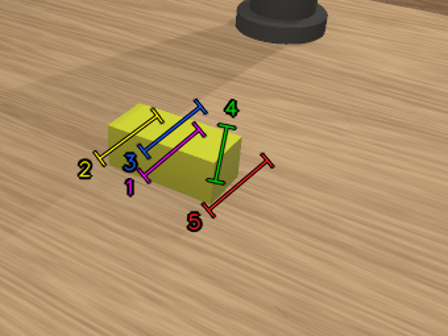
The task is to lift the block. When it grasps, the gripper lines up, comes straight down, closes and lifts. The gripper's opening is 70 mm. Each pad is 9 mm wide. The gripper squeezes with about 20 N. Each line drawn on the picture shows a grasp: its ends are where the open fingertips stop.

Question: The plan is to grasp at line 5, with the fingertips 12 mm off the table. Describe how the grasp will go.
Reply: The fingers miss it, and close on air.
